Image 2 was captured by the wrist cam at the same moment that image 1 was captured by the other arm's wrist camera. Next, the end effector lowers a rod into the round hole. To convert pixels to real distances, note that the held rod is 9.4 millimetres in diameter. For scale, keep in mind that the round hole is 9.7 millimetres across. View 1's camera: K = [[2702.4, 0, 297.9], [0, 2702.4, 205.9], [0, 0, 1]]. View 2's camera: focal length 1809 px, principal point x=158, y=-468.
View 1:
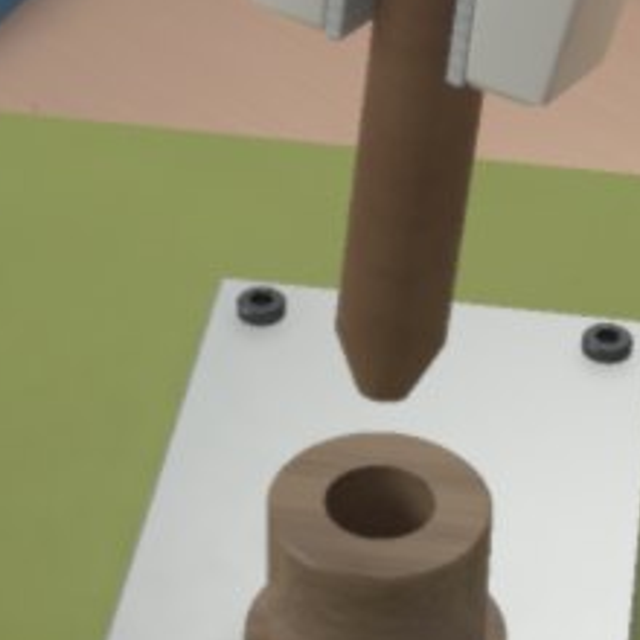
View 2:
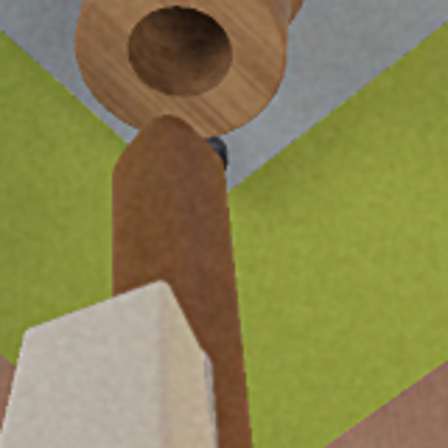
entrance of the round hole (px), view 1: x=379, y=501
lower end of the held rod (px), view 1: x=383, y=387
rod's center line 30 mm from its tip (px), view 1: x=427, y=69
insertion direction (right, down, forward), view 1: [-0.01, 0.82, 0.58]
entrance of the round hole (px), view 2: x=179, y=52
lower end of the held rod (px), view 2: x=166, y=138
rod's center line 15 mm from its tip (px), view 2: x=172, y=257
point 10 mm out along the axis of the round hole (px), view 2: x=169, y=119
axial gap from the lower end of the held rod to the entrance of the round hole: 12.7 mm
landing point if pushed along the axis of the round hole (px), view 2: x=179, y=52
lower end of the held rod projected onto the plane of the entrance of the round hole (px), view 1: x=379, y=502
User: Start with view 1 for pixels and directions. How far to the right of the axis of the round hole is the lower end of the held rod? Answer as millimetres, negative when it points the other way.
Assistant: 0.0
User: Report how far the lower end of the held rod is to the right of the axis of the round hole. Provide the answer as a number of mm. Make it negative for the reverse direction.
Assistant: 0.0
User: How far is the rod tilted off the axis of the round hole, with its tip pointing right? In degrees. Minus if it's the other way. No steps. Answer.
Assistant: -5
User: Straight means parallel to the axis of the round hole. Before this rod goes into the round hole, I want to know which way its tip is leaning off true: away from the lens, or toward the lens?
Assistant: Toward the lens
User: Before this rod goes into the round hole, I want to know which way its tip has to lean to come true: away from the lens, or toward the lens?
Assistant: Away from the lens
